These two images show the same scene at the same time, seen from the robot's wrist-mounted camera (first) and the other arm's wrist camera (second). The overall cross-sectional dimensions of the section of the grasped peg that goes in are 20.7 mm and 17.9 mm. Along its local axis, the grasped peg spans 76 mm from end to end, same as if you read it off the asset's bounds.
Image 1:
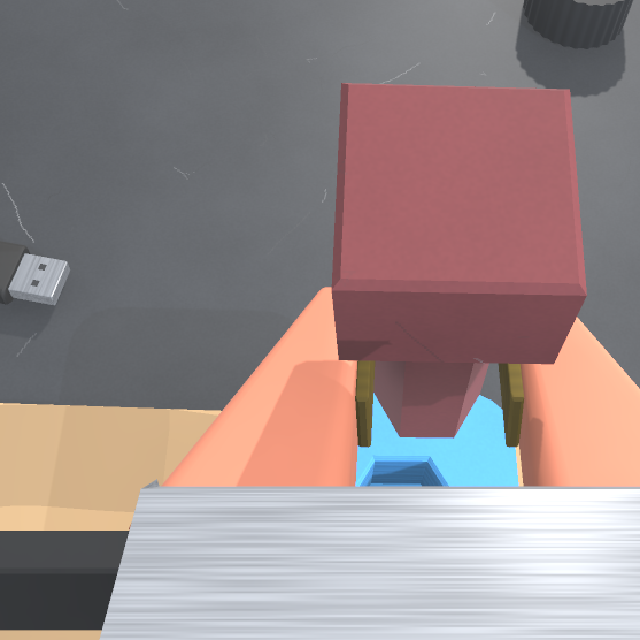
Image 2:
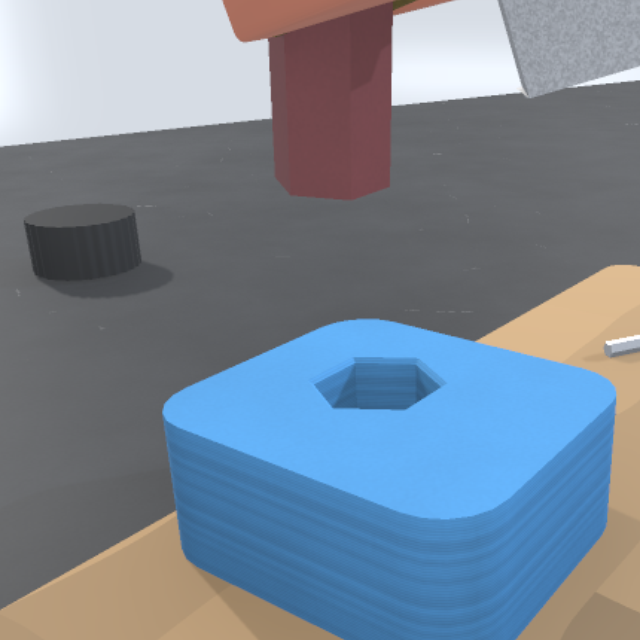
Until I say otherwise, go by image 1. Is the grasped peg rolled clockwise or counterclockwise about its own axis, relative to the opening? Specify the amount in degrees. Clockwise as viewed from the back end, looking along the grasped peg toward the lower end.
1.4° clockwise
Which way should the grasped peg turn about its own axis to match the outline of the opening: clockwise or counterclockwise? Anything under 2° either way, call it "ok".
ok
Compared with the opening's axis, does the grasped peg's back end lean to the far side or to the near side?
near side
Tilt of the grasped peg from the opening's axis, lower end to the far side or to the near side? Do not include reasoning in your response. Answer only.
far side
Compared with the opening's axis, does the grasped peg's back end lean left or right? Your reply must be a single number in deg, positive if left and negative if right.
1.9
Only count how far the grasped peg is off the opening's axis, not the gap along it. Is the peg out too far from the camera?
Yes
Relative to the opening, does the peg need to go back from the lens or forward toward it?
Forward toward the lens, 10.2 mm.
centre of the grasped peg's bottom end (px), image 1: (426, 393)
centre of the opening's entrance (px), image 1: (402, 504)
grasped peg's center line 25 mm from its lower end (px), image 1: (434, 343)
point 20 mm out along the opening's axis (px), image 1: (411, 471)
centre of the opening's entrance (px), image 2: (377, 381)
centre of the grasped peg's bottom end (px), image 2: (332, 181)
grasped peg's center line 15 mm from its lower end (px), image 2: (330, 96)
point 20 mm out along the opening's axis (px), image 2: (373, 279)
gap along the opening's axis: 35.9 mm
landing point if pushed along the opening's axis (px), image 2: (342, 366)
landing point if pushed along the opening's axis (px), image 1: (409, 461)
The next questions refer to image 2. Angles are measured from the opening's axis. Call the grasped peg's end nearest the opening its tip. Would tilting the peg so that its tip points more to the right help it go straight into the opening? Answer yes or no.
yes
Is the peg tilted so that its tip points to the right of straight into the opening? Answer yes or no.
no
